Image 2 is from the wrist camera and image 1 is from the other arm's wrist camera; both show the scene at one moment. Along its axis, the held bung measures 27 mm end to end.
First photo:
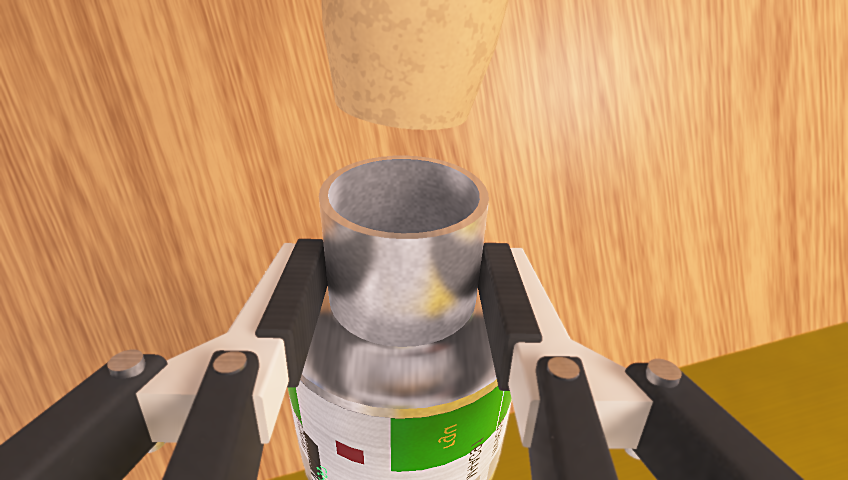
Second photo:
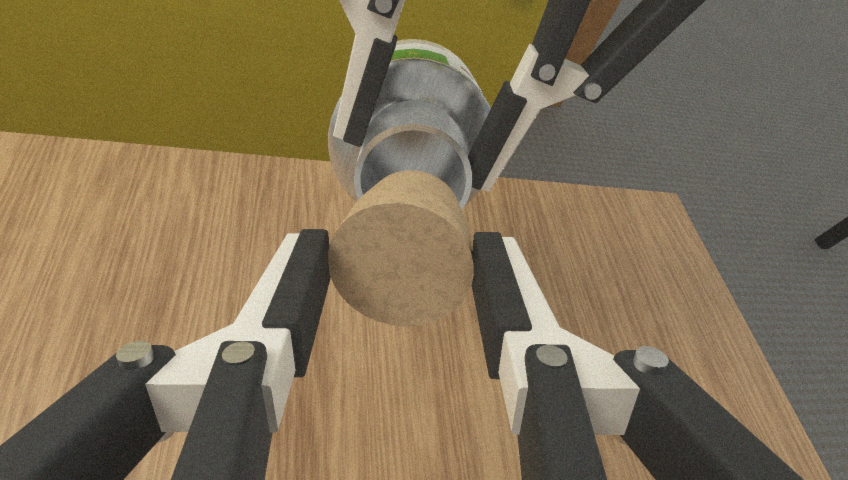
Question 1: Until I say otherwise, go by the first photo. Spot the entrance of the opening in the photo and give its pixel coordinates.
(404, 191)

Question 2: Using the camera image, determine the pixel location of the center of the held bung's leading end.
(402, 106)

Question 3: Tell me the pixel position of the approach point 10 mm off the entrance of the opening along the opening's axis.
(404, 147)

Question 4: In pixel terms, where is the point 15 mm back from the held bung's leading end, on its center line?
(411, 23)

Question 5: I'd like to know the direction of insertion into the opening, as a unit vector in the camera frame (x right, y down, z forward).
[-0.03, 0.82, 0.57]

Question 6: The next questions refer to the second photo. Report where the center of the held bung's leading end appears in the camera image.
(413, 214)

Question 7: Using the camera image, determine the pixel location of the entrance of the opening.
(413, 182)

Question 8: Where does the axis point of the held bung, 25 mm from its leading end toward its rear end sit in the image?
(400, 264)

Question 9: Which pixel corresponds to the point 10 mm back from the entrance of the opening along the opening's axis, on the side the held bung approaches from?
(413, 195)

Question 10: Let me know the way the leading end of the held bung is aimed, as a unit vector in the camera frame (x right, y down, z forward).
[0.10, -0.50, 0.86]

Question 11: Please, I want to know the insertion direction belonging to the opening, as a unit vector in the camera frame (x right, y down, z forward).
[-0.01, -0.49, 0.87]

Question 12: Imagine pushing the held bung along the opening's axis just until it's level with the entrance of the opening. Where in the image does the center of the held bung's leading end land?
(412, 188)

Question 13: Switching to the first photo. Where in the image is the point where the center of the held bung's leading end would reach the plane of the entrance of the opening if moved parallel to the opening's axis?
(401, 186)

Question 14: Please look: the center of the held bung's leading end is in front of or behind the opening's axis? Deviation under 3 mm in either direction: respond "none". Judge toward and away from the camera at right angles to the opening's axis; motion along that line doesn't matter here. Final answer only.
none

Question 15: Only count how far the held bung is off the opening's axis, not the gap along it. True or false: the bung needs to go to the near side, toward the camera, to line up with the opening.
True

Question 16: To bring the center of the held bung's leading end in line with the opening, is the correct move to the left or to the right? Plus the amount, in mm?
right, 0.6 mm

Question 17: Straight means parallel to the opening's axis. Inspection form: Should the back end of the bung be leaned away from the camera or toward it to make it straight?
The back end should be leaned 3° toward the camera.

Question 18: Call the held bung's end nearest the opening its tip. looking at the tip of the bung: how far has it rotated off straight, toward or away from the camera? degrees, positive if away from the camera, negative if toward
-3°

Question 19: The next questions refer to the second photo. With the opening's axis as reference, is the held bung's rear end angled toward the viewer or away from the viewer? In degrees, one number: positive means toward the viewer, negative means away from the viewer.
-1
